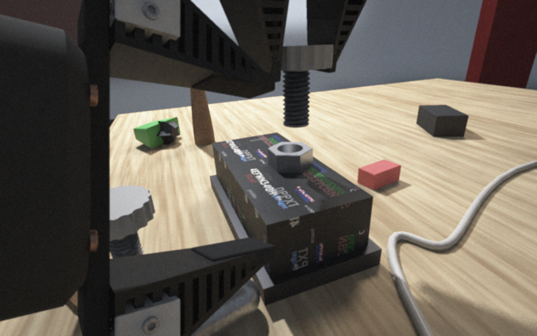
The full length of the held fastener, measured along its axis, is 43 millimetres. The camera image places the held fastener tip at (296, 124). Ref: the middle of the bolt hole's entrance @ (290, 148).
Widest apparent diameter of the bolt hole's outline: 26 px
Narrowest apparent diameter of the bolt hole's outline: 9 px
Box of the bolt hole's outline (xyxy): [277, 143, 303, 152]
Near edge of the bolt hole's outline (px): (290, 152)
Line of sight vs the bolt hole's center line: 70 degrees
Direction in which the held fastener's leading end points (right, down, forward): [0.03, 0.92, 0.38]
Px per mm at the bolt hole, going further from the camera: 0.6
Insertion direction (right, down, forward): [0.05, 0.91, 0.41]
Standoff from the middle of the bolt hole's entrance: 16.2 mm
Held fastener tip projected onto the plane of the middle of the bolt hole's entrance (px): (296, 150)
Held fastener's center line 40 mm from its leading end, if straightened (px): (295, 51)
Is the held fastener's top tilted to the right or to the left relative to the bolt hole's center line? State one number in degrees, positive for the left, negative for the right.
-1
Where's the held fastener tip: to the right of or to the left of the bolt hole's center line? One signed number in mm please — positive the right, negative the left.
3.8
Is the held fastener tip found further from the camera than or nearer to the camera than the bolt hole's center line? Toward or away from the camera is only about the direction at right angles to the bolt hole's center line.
Nearer
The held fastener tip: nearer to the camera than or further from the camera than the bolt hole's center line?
Nearer
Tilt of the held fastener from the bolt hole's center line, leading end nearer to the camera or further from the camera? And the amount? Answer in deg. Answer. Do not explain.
Nearer, 1 degree
